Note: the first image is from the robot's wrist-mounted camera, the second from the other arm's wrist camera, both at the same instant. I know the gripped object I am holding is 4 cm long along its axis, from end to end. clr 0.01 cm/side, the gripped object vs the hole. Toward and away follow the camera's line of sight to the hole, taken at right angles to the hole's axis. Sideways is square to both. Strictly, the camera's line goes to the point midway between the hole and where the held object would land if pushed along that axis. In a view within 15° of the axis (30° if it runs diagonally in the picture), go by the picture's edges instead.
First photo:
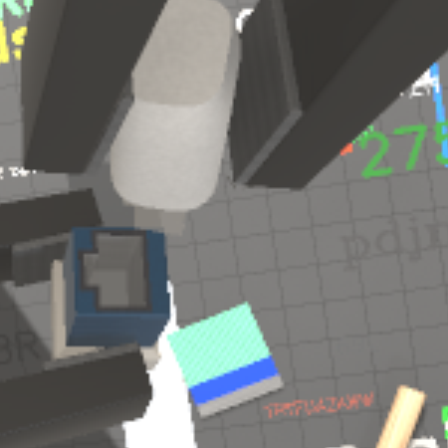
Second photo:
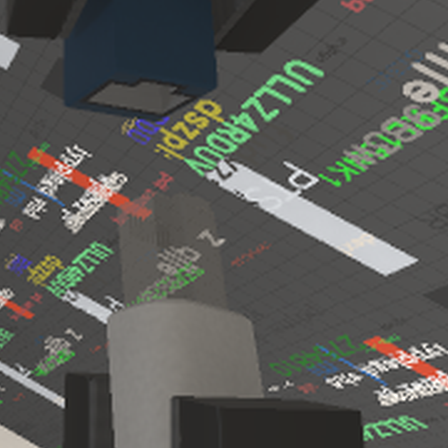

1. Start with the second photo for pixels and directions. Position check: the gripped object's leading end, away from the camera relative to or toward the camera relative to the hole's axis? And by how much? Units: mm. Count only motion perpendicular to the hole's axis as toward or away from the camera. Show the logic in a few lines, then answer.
The second photo: tip at (165, 208), hole at (138, 99)
The first photo: tip at (164, 195), hole at (121, 270)
Let g be the gap along the axis, d the offset away from the second photo's camera, and s the offset to the right in the second photo
s ≈ 2.8 mm
In the second photo it looks 15.2 mm out along the axis: 0.93 g + 0.37 d = 15.2
In the first photo it looks 12.3 mm out along the axis: 0.4 g + 0.76 d + 0.52 s = 12.3
Solving: g = 13.5 mm, d = 7.2 mm
Answer: 7.2 mm away
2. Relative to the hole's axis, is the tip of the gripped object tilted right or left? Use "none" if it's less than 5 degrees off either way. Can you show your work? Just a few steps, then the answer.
Tip at (165, 208)
20 mm back along its center line: (182, 357)
If it were straight, that would be at (174, 361)
The difference has a component of 8.1 px right
At about 8.3 px/mm, that's 8.1 / 8.3 = 1.0 mm
Its back end leans asin(1.0 / 20) = 3° that way, so its tip points left
Answer: none
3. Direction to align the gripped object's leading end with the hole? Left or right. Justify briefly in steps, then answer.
Tip at (165, 208), hole at (138, 99)
Gap along the axis ≈ 13.5 mm
Pushed straight in, it lands at (160, 116)
Its miss has a component of 21.1 px right
Scale that way ≈ 7.43 px/mm
Offset = 21.1 / 7.43 = 2.8 mm
Answer: left
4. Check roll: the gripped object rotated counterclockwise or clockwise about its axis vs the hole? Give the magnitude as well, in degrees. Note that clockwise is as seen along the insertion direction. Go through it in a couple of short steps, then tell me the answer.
Across its tip, its midline runs from (142, 218) to (189, 198)
Matched to the hole, that would run from (148, 219) to (183, 196)
So it's rolled about 13° clockwise
Answer: 13 degrees clockwise
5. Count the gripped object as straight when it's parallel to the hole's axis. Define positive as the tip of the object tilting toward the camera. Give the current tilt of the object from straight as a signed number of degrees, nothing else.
-9
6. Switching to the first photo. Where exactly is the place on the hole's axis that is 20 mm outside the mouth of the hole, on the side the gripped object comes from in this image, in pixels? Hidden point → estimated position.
(143, 215)
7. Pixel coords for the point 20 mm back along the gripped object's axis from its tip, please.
(170, 132)
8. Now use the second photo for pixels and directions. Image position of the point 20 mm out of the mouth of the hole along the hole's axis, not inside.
(144, 245)
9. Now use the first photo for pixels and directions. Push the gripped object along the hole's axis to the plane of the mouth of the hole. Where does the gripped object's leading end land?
(148, 233)
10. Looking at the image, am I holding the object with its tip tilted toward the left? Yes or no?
No
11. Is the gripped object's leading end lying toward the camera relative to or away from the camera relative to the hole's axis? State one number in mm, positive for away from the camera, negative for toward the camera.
7.6
